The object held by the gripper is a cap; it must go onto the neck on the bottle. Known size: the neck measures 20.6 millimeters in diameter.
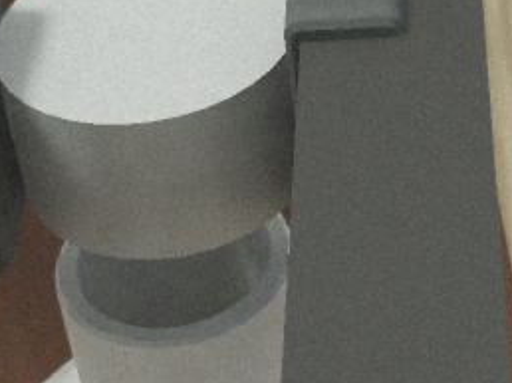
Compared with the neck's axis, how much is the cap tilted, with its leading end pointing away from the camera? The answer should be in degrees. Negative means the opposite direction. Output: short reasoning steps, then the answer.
If it were straight, the cap would be seen about 49° from end-on
It's seen about 51° from end-on
Its tail end leans 51 - 49 = 2° further from the camera, so its leading end points nearer to the camera
Answer: -2
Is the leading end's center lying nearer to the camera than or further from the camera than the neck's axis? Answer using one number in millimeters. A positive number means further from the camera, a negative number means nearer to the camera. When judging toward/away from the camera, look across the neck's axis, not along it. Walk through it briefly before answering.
Leading end at (171, 161), neck at (173, 255)
Gap along the axis ≈ 10.5 mm
Pushed straight on, it lands at (188, 251)
Its miss has a component of 0.7 px further from the camera
Scale that way ≈ 8.04 px/mm
Offset = 0.7 / 8.04 = 0.1 mm
Answer: +0.1
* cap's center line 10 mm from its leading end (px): (153, 65)
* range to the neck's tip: 15.5 cm
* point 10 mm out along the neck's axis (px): (156, 169)
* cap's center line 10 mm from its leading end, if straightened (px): (153, 66)
